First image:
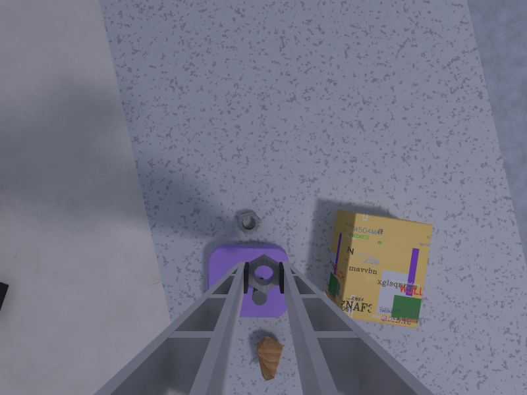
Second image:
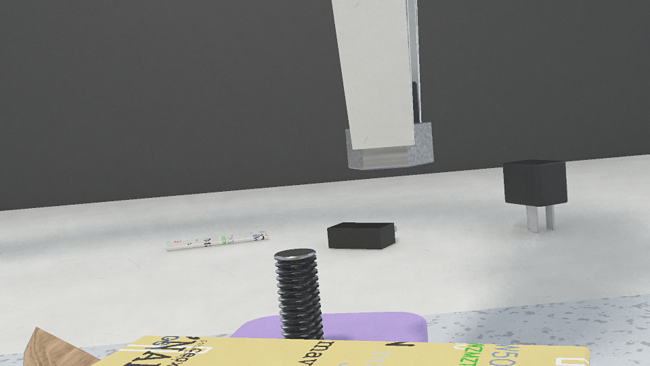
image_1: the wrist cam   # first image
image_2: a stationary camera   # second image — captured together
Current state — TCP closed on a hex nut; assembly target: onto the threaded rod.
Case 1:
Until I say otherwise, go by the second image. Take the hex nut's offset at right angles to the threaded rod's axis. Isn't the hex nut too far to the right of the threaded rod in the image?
Yes
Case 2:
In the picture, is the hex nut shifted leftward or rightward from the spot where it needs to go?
It's shifted rightward.
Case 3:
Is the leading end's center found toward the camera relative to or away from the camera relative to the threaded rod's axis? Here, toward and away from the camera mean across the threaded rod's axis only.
Toward
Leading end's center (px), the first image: (263, 270)
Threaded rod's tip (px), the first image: (259, 298)
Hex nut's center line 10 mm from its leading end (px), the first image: (263, 275)
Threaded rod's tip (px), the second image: (294, 252)
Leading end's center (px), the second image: (390, 165)
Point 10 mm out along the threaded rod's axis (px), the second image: (291, 216)
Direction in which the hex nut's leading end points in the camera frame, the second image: [0.09, 0.99, 0.10]
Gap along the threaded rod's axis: 22.2 mm
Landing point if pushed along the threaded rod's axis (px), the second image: (397, 249)
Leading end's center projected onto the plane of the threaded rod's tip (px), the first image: (263, 261)
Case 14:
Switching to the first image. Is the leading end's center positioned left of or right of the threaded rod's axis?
Right
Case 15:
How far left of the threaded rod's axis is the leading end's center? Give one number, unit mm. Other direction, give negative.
-2.6
